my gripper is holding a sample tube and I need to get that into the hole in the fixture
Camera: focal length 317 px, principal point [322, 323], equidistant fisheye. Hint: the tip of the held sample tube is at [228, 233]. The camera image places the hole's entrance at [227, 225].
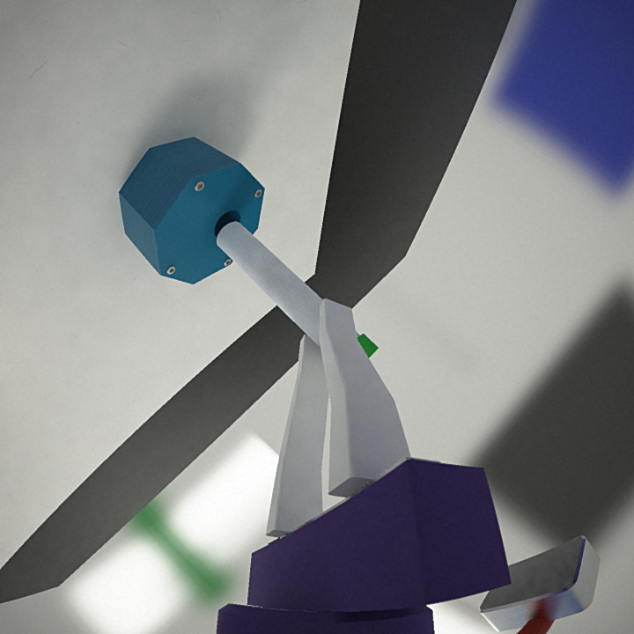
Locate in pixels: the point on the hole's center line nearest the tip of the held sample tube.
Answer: [233, 230]
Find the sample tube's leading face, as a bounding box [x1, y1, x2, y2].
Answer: [217, 222, 239, 245]
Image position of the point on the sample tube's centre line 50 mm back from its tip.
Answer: [275, 279]
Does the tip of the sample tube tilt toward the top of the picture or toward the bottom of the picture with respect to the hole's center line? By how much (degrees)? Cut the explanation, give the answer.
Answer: Up, 4°
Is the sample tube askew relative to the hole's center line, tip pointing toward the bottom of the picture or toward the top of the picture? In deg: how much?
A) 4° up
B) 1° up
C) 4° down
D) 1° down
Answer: A
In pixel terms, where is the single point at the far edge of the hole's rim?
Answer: [235, 231]
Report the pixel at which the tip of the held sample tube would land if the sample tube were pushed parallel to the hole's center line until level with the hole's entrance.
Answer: [222, 228]
